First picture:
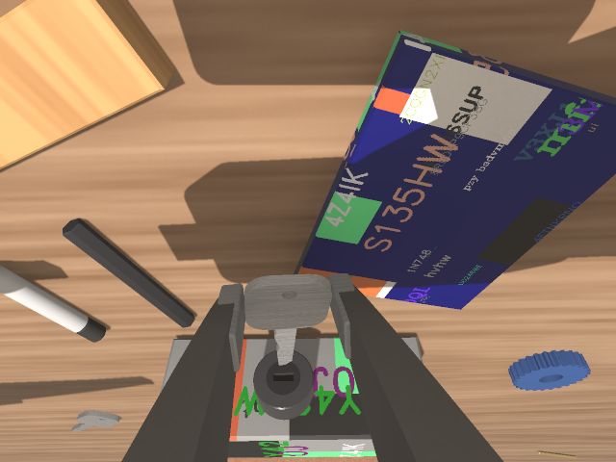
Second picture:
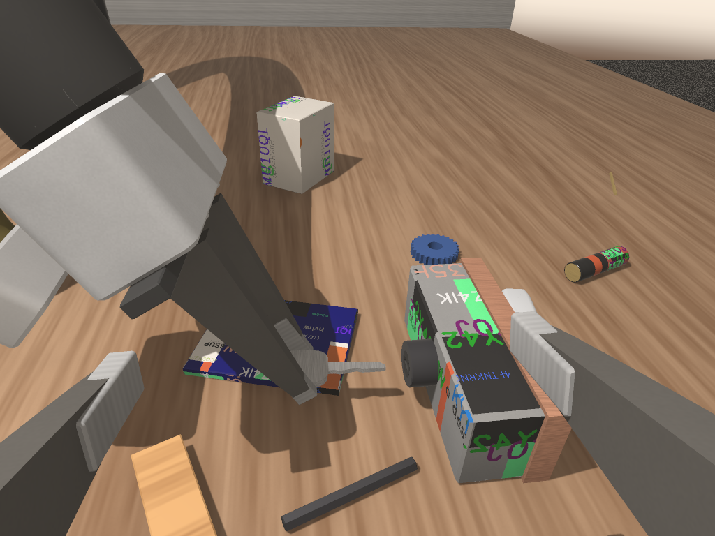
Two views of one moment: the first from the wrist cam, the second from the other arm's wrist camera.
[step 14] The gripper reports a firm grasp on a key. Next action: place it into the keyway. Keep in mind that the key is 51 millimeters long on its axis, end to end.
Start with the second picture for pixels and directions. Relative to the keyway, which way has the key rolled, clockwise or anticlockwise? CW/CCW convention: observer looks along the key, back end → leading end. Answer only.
Anticlockwise
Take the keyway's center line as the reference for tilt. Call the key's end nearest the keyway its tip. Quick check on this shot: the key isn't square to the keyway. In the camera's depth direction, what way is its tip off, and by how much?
Toward the camera, 4°
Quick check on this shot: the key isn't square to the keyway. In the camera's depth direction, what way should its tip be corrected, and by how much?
Away from the camera, 4°
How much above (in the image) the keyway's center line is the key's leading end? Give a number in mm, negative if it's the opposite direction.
-1.1
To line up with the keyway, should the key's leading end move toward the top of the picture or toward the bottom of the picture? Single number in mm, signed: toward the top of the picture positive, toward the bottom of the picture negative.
1.1
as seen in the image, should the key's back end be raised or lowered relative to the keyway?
it should be lowered.
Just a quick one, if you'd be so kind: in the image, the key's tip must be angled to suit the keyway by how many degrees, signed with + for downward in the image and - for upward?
-4°
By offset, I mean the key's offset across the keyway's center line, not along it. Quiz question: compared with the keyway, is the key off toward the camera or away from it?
Away from it
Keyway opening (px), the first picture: x=283, y=377
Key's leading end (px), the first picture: x=281, y=362
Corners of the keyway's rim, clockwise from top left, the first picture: x=273, y=373, x=293, y=373, x=293, y=381, x=273, y=381
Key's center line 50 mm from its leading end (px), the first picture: x=289, y=281
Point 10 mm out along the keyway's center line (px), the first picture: x=281, y=366
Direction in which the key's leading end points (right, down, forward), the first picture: [-0.09, 0.67, 0.74]
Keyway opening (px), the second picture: x=406, y=363
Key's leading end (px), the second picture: x=385, y=367
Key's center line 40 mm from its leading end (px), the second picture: x=301, y=368
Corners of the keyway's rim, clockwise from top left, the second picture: x=404, y=356, x=408, y=367, x=407, y=371, x=404, y=360
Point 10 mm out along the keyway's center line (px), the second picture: x=385, y=365
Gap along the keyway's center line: 10.1 mm
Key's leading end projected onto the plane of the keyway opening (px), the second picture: x=406, y=366
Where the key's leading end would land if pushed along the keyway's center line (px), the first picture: x=283, y=373
